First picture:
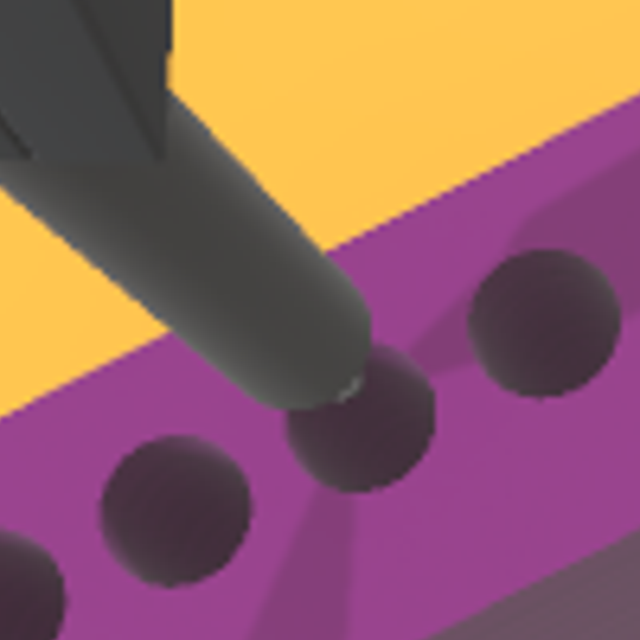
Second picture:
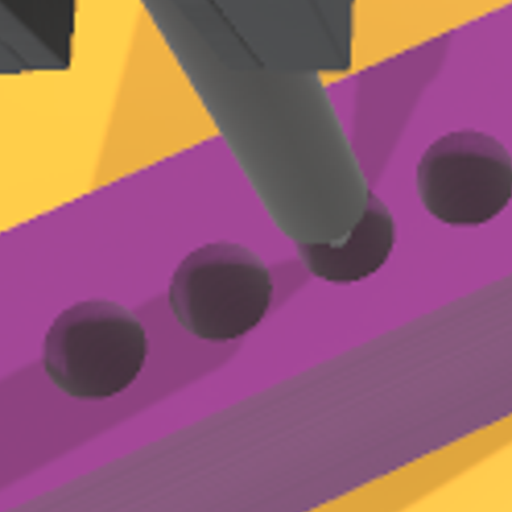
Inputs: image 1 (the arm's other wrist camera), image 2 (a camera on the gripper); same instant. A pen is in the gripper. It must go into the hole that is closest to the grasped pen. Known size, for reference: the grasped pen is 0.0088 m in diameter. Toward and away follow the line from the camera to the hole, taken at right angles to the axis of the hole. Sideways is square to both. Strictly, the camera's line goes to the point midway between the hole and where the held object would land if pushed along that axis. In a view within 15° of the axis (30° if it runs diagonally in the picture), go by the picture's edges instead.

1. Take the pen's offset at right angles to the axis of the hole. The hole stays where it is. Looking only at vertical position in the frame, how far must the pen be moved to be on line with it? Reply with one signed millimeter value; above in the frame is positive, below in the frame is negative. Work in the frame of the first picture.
-1 mm
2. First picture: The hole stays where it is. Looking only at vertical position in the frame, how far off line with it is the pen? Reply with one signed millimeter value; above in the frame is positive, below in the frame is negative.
+1 mm
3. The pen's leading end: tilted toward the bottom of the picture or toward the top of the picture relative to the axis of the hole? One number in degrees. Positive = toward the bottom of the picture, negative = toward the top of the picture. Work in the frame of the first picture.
-1
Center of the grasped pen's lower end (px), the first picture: (355, 390)
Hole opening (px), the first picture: (360, 416)
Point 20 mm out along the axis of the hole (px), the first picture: (285, 341)
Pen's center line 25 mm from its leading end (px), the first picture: (257, 298)
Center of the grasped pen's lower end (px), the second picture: (341, 242)
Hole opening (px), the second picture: (344, 233)
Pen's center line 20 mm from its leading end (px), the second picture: (310, 182)
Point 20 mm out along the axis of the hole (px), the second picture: (313, 177)
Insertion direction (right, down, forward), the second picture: [-0.05, 0.28, 0.96]
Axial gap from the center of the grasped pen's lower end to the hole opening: 2 mm
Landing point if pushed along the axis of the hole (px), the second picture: (343, 246)
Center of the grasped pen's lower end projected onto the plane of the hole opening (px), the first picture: (360, 396)
